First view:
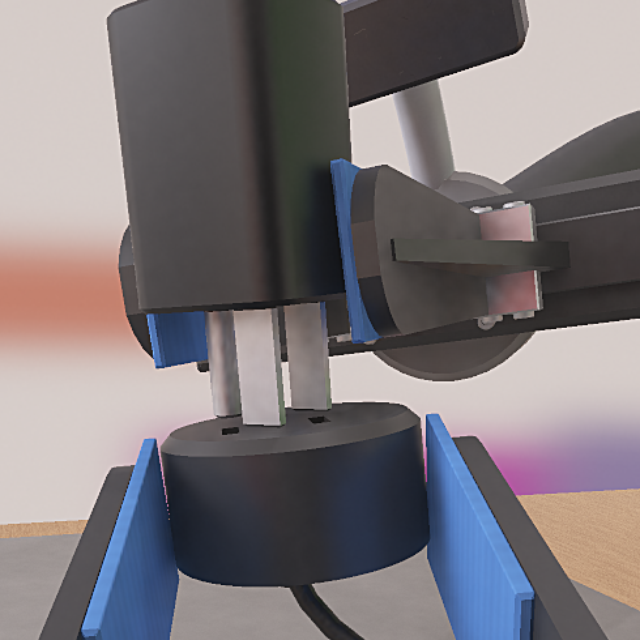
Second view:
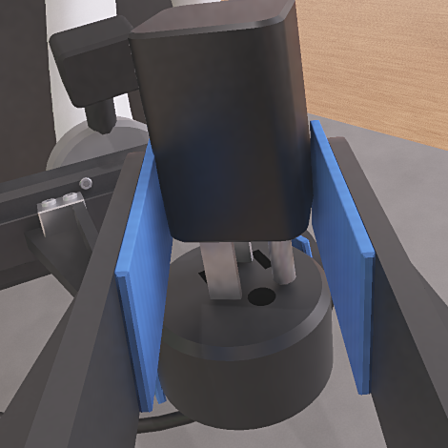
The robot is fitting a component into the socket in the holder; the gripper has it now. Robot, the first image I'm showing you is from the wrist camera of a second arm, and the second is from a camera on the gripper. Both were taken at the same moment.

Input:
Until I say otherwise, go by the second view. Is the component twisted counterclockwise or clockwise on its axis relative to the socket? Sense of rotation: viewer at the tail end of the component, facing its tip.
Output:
counterclockwise
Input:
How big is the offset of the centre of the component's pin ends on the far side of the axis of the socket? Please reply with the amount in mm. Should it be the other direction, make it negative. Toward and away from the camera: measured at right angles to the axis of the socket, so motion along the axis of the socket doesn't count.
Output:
-0.4
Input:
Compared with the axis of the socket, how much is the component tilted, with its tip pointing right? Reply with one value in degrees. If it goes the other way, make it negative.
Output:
3
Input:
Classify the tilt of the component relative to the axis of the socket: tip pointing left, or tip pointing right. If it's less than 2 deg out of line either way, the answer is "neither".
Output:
right
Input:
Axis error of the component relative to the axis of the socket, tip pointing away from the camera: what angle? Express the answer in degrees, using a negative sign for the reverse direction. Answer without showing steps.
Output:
-2
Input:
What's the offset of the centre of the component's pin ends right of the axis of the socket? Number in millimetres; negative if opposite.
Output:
1.9
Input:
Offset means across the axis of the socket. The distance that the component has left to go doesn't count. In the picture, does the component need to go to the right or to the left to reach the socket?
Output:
It needs to go to the left.
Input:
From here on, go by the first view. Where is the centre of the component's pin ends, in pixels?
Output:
[260, 417]
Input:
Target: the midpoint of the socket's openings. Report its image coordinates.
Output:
[272, 421]
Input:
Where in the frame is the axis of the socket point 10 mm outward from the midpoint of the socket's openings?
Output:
[264, 354]
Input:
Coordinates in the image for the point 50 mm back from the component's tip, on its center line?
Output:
[230, 57]
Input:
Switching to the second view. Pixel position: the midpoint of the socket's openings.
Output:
[247, 281]
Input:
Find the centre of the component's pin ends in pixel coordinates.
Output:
[256, 279]
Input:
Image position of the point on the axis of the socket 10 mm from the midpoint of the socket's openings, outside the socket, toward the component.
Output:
[243, 241]
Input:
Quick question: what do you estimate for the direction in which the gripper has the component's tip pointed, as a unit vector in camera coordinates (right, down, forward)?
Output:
[0.14, 0.92, 0.37]
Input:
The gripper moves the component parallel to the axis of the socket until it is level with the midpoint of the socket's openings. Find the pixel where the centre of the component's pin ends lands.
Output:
[257, 281]
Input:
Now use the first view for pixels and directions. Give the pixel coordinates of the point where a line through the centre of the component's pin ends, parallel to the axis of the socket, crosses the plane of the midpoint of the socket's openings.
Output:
[261, 421]
